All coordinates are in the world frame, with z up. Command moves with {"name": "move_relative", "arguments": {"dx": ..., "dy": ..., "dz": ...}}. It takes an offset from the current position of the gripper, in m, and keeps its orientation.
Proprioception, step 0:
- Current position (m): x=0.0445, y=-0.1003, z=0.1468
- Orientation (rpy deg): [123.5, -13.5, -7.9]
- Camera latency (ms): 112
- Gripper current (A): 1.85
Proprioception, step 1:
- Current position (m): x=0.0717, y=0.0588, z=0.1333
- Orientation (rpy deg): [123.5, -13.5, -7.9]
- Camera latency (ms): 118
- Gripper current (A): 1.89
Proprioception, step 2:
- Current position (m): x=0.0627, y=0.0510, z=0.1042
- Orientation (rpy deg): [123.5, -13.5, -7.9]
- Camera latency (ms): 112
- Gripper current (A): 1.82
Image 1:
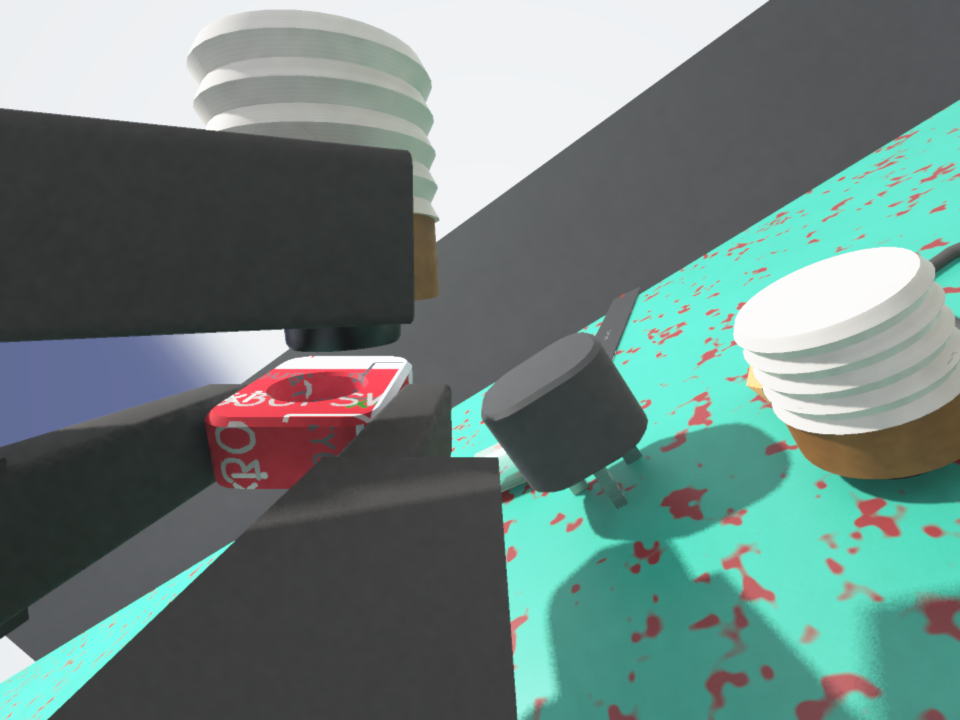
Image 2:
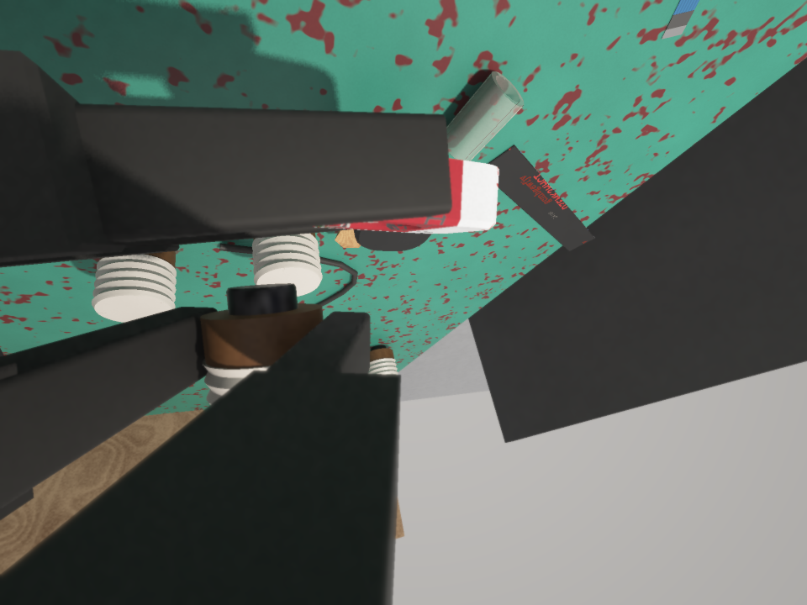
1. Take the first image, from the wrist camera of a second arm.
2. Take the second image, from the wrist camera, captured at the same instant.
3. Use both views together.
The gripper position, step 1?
x=0.0717, y=0.0588, z=0.1333
